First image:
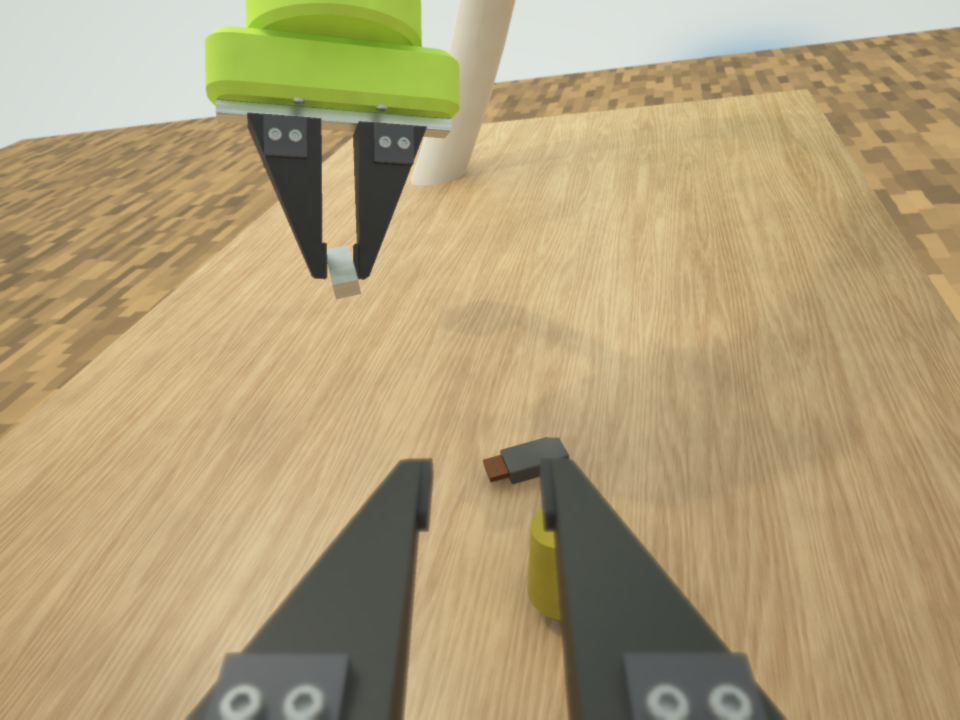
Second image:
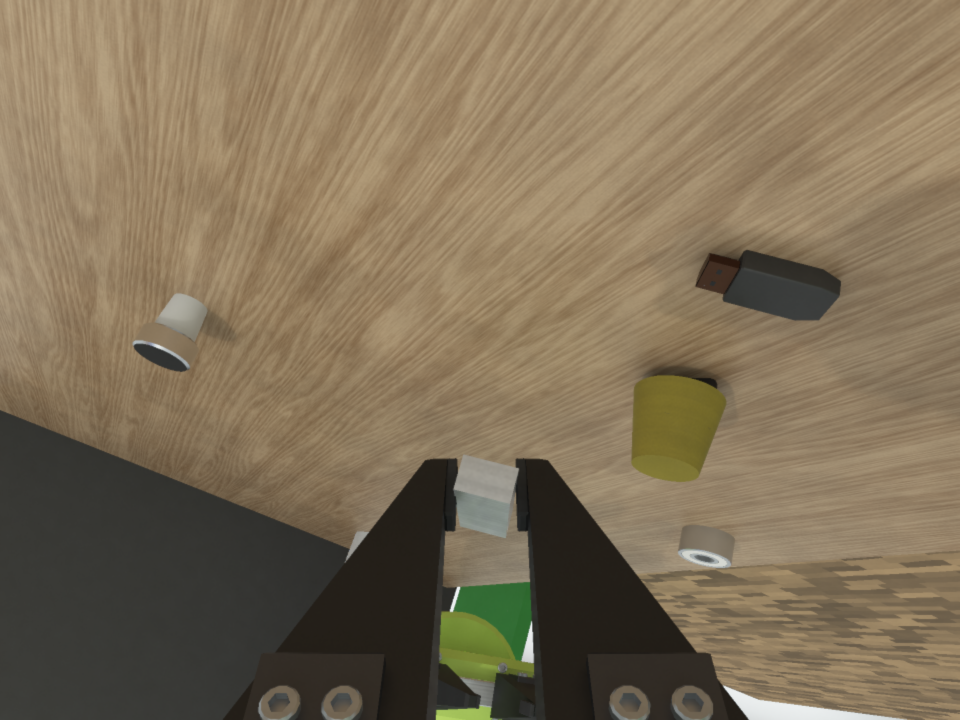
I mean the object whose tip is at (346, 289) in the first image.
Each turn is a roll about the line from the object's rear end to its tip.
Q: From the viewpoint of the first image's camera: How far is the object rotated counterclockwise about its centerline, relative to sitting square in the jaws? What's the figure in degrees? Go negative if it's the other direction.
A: 15
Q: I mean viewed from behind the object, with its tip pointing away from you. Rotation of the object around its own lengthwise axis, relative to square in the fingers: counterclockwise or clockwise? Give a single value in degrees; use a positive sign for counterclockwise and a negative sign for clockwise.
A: -15
